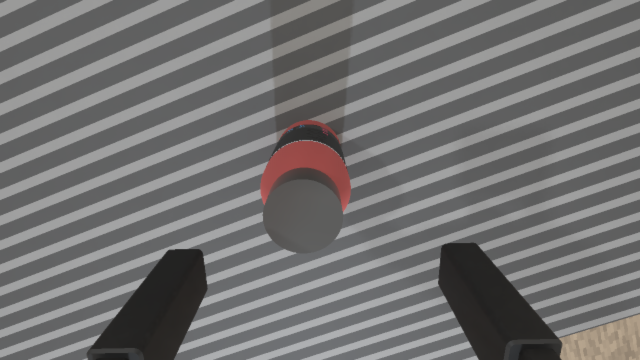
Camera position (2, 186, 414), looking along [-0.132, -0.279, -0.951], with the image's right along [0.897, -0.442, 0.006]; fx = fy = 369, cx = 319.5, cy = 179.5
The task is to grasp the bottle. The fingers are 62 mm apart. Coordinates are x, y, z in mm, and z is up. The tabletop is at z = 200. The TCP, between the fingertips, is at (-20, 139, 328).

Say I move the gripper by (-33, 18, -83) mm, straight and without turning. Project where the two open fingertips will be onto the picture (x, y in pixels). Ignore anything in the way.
(177, 173) and (306, 170)

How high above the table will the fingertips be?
45 mm

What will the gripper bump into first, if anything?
The bottle
